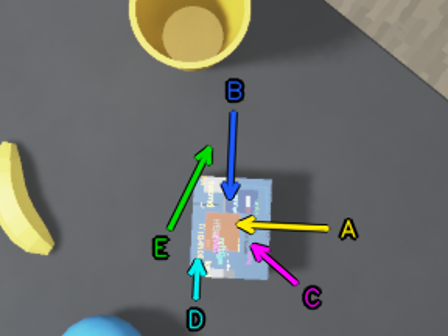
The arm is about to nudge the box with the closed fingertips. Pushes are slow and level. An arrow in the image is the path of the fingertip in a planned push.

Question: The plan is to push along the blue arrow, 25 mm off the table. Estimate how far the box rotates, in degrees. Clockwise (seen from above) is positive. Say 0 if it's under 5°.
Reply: 0

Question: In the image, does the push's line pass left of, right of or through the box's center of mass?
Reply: Through it

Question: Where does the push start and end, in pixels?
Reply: From (233, 113) to (229, 196)
